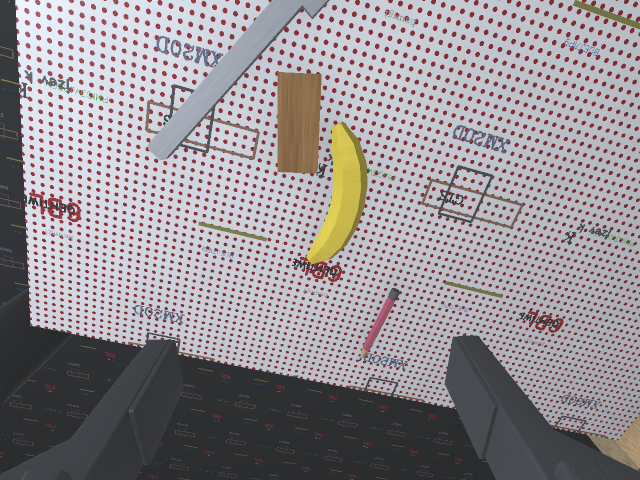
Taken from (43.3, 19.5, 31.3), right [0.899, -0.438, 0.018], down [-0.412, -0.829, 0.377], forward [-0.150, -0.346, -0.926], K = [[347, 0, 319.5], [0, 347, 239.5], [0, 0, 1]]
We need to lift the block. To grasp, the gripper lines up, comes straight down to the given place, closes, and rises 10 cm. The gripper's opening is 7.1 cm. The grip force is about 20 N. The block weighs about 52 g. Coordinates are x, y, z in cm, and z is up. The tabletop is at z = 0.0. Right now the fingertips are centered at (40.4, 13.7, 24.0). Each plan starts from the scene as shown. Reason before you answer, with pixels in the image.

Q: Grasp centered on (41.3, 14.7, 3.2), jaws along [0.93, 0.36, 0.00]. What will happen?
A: Open fingertips: (289, 199) and (349, 135)
Their height above the table: 3.2 cm
Way in: clear.
The fingers overlap it by 0.5 cm from their tips.
They meet a corner or a slope.
That's too steep for friction to hold.
Answer: It slips out as the fingers close.

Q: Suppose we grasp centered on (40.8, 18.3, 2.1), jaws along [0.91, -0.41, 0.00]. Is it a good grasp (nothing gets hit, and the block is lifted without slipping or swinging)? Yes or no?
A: Open fingertips: (248, 129) and (336, 126)
Their height above the table: 2.1 cm
Way in: clear.
The fingers overlap it by 1.7 cm from their tips.
Width at the pads: 3.1 cm
Once gripped, the pads press on it head-on.
Weight: about 52 g
Center of mass: (299, 123), 0.3 cm horizontally from the middle of where it's gripped
The pads can hold that.
Answer: Yes

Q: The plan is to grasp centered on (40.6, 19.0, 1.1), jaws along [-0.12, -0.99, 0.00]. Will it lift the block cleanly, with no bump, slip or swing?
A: Open fingertips: (270, 75) and (301, 161)
Their height above the table: 1.1 cm
Way in: a finger hits the block at (310, 163).
Answer: No

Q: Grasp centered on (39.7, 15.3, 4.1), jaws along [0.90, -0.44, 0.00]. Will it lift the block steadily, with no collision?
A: Open fingertips: (250, 172) and (341, 172)
Their height above the table: 4.1 cm
Way in: clear.
Between the pads: nothing. They close 0.3 cm short of it.
Answer: No.

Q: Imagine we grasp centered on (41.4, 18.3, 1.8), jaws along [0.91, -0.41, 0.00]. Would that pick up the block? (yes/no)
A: Open fingertips: (255, 126) and (342, 123)
Their height above the table: 1.8 cm
Way in: clear.
The fingers overlap it by 2.0 cm from their tips.
Width at the pads: 3.2 cm
Once gripped, the pads press on it head-on.
Weight: about 52 g
Center of mass: (299, 123), 0.1 cm horizontally from the middle of where it's gripped
The pads can hold that.
Answer: yes
